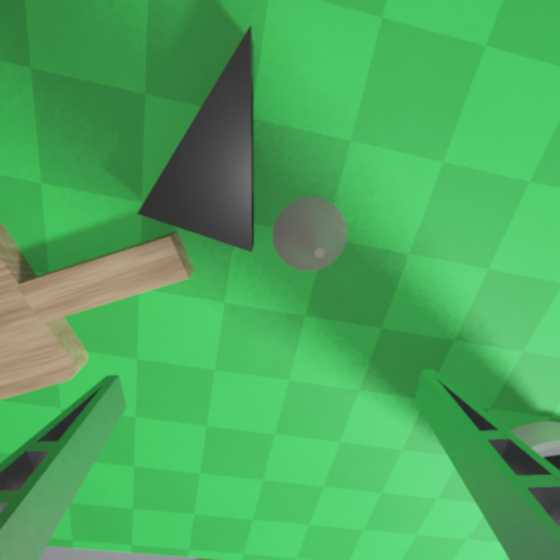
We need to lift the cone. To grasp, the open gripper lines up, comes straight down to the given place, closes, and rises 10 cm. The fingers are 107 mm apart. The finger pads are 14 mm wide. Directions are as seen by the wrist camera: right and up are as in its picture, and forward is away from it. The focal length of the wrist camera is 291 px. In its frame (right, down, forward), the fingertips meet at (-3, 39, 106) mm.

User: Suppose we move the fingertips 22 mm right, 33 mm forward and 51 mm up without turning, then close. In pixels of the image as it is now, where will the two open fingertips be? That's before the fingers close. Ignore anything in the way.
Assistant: (208, 255) and (432, 254)

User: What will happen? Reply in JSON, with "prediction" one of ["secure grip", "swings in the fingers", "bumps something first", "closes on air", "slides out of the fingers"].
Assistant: {"prediction": "closes on air"}

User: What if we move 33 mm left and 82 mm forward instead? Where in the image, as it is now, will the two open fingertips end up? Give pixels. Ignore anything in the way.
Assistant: (140, 342) and (307, 339)

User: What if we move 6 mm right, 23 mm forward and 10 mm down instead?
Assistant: (164, 394) and (406, 389)
